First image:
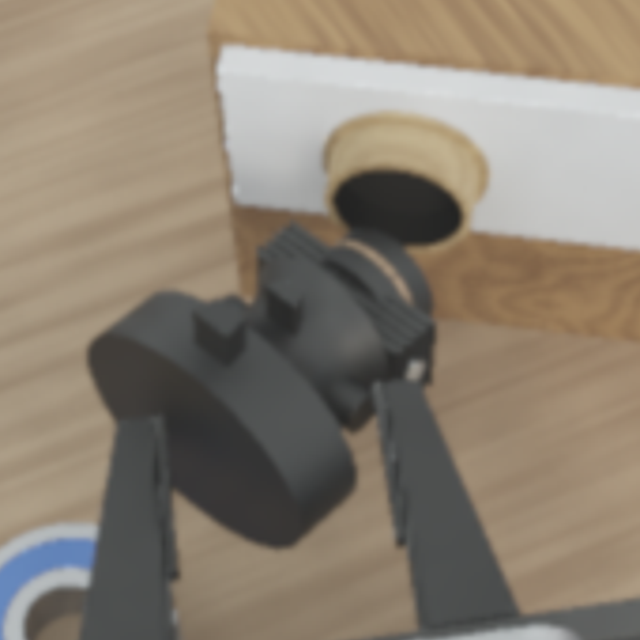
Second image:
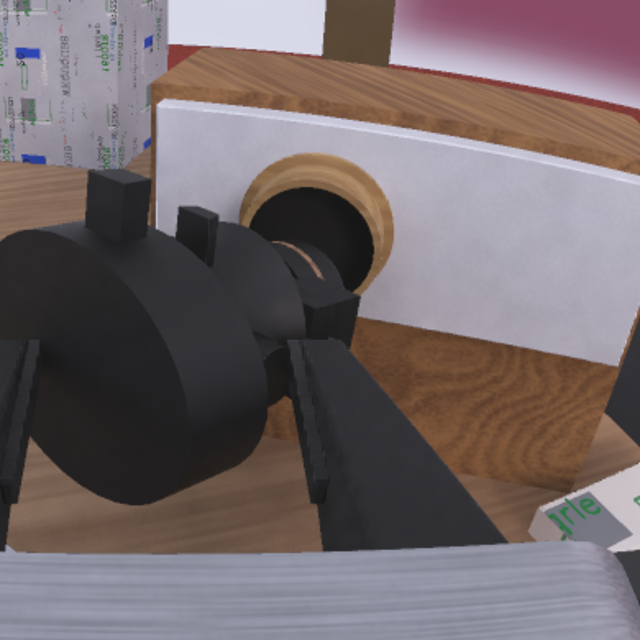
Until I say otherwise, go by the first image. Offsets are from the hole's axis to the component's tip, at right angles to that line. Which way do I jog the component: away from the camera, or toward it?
toward
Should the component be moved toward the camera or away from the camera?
toward the camera
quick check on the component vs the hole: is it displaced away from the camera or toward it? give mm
away from the camera, 5 mm
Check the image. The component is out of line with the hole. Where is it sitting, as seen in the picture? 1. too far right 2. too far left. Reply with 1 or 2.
1
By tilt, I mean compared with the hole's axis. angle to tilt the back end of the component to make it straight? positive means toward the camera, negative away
-5°
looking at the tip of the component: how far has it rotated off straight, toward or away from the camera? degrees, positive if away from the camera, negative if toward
+5°
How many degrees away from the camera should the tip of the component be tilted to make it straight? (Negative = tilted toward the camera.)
-5°
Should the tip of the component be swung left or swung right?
It should be swung left.
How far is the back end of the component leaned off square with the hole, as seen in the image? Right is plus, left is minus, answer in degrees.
-34°
